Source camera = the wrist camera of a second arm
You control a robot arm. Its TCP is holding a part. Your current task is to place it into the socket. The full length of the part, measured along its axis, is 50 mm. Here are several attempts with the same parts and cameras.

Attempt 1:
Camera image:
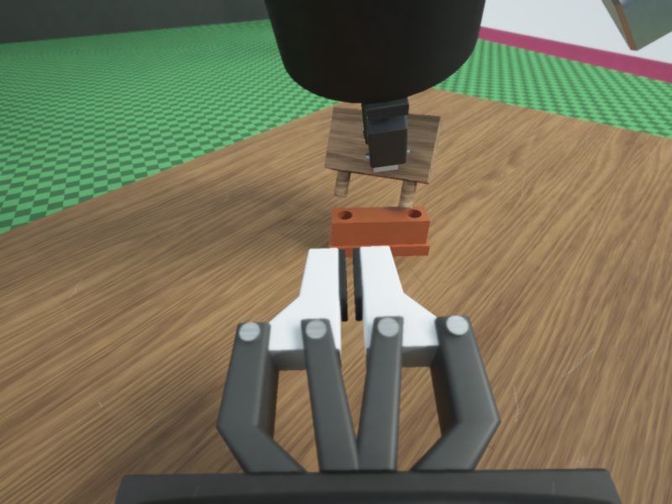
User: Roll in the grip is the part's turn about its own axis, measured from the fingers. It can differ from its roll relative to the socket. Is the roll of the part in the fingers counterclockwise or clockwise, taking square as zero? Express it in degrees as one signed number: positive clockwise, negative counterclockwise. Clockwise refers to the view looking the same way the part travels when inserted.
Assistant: +36
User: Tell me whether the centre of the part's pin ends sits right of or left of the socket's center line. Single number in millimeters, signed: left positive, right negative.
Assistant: +4.9
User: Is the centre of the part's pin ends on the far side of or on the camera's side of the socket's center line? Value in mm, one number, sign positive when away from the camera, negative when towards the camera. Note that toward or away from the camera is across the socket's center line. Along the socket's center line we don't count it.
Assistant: +8.5
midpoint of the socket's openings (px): (379, 214)
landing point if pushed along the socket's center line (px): (371, 205)
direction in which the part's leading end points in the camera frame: [-0.16, 0.97, 0.17]

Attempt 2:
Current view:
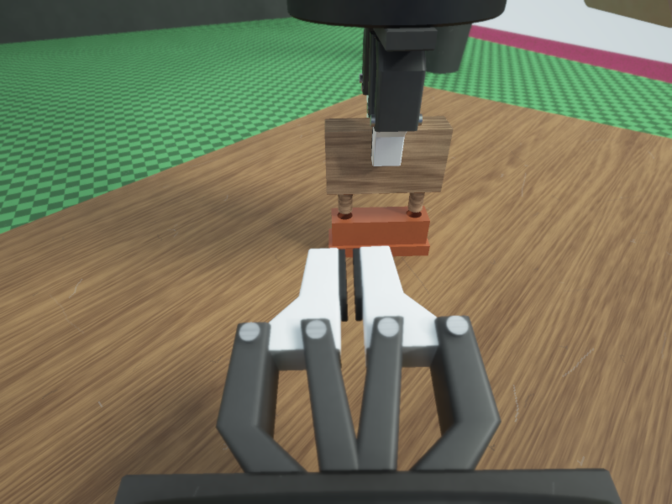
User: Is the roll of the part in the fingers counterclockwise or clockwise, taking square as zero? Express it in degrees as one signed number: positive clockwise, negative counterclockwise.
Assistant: 0
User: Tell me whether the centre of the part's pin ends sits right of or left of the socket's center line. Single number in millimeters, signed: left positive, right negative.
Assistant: -0.1
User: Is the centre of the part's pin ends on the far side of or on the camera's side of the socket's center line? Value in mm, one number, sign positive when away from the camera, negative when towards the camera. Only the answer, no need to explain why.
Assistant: 0.0
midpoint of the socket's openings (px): (379, 214)
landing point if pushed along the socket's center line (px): (379, 214)
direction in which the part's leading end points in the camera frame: [0.02, 0.77, 0.64]

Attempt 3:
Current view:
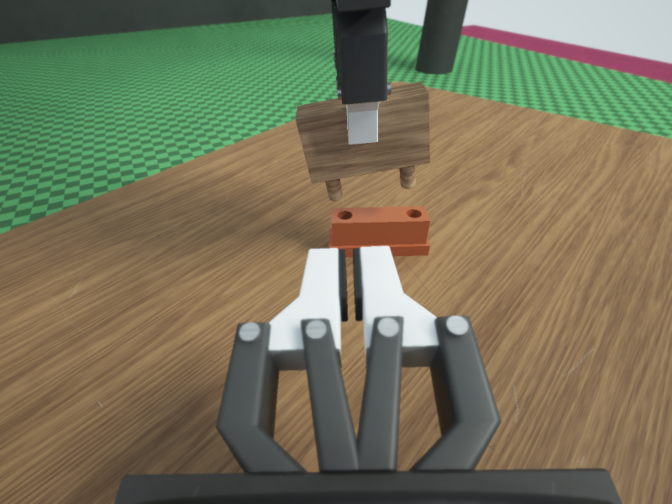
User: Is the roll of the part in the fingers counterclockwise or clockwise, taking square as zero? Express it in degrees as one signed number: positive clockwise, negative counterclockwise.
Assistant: 0
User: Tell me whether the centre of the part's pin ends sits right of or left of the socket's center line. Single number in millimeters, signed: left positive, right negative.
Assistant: +5.1
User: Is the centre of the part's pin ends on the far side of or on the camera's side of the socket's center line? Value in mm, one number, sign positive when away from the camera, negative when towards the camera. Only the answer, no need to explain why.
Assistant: -0.8
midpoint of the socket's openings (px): (379, 214)
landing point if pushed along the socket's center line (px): (370, 214)
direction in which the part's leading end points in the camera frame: [0.18, 0.75, 0.63]

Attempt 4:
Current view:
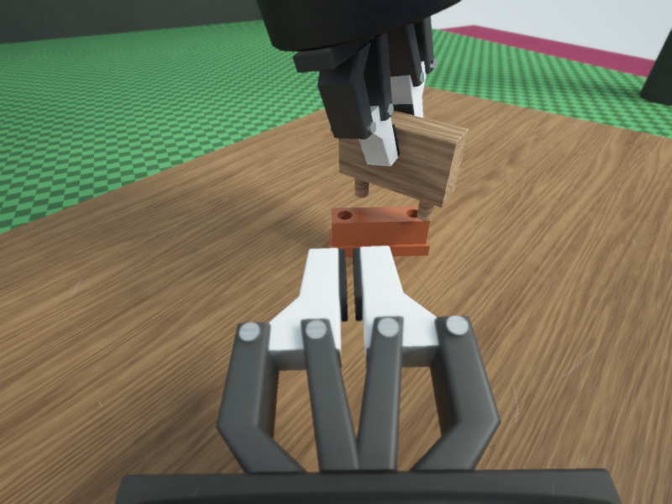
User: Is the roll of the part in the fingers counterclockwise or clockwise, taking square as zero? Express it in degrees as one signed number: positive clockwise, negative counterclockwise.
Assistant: +1
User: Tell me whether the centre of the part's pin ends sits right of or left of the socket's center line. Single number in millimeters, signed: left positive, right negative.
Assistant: -6.5
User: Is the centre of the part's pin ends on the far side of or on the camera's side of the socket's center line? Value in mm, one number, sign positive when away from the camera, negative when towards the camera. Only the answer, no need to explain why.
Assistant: +1.6
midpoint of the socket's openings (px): (379, 214)
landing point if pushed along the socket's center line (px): (390, 213)
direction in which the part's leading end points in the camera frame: [0.03, 0.72, 0.70]

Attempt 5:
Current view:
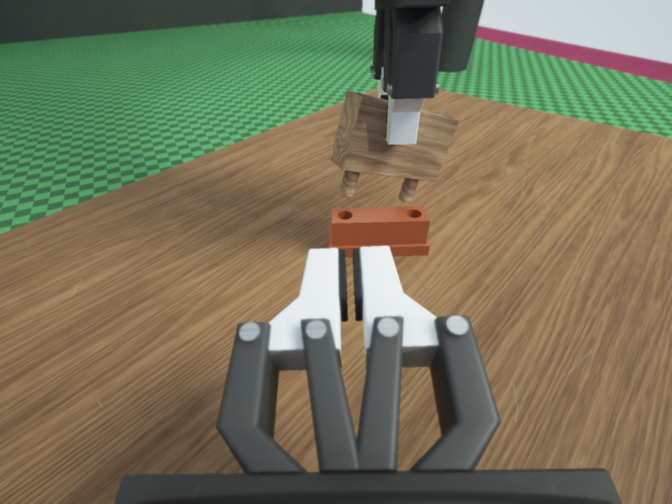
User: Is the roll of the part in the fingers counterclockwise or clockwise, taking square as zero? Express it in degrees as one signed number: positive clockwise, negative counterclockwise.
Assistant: -22
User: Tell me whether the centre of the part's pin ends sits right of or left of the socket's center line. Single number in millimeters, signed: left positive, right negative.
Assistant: +2.4
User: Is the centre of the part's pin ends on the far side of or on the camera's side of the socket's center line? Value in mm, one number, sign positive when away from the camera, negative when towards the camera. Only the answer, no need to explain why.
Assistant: +1.8
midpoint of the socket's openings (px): (379, 214)
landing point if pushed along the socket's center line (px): (375, 212)
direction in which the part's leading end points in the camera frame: [-0.24, 0.86, 0.45]

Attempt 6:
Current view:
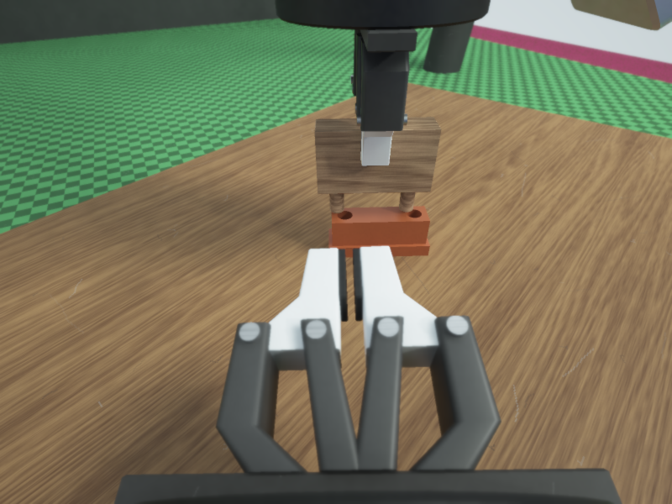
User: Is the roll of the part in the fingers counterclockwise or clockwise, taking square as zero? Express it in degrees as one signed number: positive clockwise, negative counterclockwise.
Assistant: 0
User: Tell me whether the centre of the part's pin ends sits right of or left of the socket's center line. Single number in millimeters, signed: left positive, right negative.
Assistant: +4.8
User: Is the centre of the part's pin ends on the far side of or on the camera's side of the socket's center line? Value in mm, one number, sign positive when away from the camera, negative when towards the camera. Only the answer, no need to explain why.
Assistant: +1.7
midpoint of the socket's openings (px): (379, 214)
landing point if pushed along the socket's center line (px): (371, 212)
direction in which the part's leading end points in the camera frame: [0.02, 0.77, 0.64]

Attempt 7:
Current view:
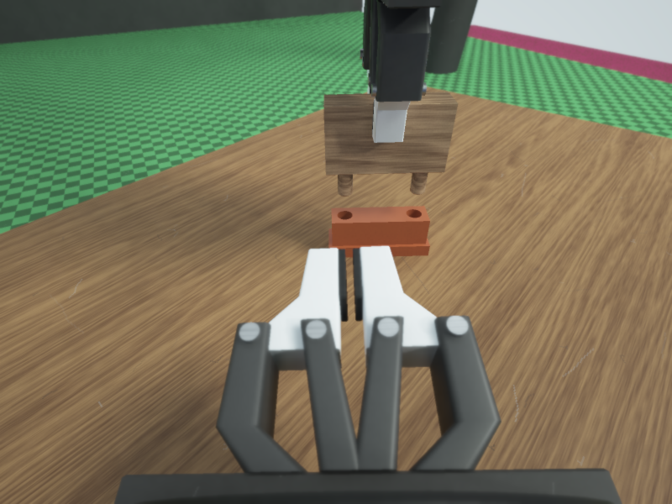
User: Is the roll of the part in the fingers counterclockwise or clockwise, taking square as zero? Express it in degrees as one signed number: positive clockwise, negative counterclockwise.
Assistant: 0
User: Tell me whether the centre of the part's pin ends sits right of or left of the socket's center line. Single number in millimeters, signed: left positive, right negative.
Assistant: 0.0
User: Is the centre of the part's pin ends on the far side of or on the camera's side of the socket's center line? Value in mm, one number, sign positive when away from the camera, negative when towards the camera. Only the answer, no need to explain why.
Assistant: 0.0
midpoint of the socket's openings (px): (379, 214)
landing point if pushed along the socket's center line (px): (379, 214)
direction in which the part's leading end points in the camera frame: [0.02, 0.77, 0.64]

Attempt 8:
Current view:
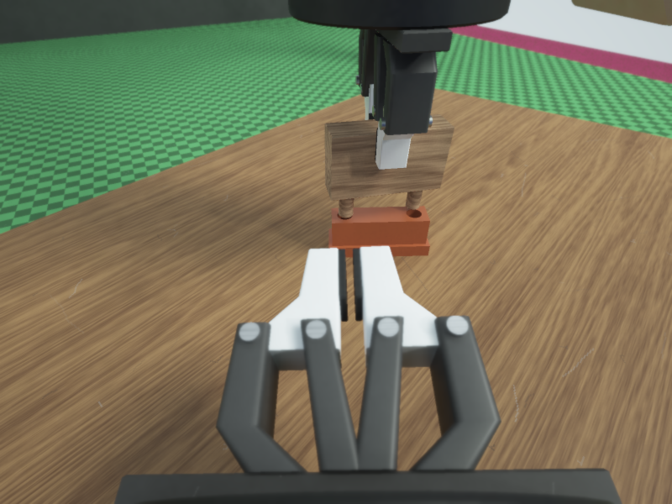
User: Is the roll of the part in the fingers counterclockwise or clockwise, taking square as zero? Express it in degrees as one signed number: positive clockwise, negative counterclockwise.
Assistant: -6
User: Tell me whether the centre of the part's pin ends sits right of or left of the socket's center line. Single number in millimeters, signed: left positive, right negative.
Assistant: +0.1
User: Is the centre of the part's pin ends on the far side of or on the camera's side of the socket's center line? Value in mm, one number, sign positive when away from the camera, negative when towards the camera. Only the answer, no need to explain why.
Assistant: +0.2
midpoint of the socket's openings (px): (379, 214)
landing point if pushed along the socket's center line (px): (379, 214)
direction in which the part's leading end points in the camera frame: [-0.01, 0.75, 0.67]
